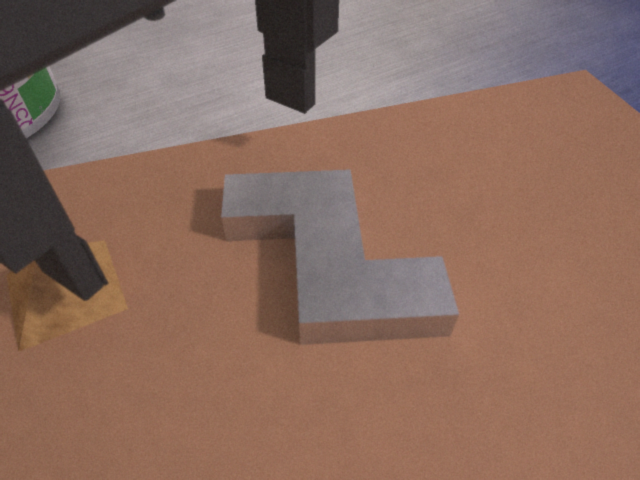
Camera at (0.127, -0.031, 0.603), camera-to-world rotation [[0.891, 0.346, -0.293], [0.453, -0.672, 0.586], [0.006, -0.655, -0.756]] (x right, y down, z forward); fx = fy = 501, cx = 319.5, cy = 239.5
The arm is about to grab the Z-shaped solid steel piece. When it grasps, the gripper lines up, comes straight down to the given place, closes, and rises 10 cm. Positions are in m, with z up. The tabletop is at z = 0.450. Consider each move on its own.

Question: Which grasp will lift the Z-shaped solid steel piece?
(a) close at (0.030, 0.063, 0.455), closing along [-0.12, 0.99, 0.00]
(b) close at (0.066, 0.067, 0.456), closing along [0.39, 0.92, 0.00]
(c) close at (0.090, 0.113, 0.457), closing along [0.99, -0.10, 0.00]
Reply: (b)
